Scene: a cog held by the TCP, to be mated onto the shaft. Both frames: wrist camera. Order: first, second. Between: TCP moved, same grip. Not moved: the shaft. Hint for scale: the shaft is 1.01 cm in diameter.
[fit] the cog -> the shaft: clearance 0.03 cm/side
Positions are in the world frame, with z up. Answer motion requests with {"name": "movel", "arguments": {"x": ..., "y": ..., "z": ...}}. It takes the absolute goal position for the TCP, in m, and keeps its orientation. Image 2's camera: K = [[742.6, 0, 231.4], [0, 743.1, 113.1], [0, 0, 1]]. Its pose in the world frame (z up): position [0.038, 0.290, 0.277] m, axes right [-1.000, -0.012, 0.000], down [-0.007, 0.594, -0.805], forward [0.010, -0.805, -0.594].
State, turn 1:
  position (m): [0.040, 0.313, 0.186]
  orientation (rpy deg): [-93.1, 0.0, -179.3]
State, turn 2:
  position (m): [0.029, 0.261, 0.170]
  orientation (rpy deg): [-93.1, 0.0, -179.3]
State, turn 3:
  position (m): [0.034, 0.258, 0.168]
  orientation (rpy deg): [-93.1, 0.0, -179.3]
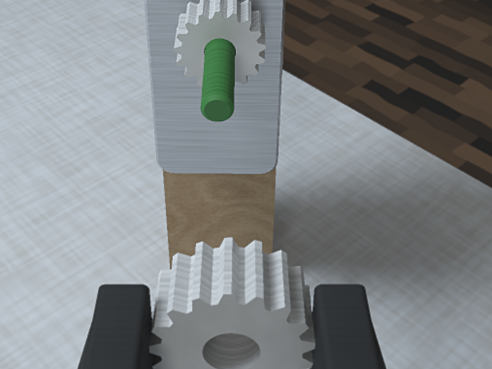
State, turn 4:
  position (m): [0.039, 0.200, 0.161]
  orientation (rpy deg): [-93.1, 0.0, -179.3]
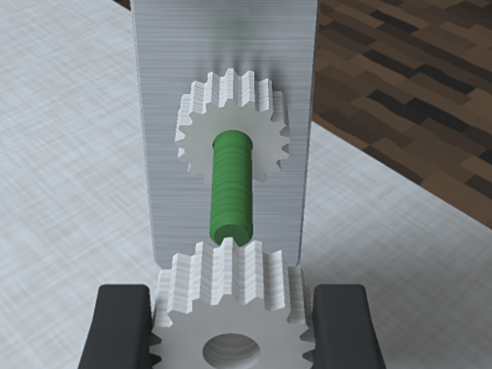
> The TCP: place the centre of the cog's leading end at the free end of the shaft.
{"name": "movel", "arguments": {"x": 0.040, "y": 0.177, "z": 0.154}}

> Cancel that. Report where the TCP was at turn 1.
[0.040, 0.313, 0.186]

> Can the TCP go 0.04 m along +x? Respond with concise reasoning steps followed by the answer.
Now at [0.039, 0.200, 0.161]
Move by [0.040, 0.000, 0.000]
x: 0.039 + 0.040 = 0.079
y: 0.200 + 0.000 = 0.200
z: 0.161 + 0.000 = 0.161
=> {"name": "movel", "arguments": {"x": 0.079, "y": 0.200, "z": 0.161}}
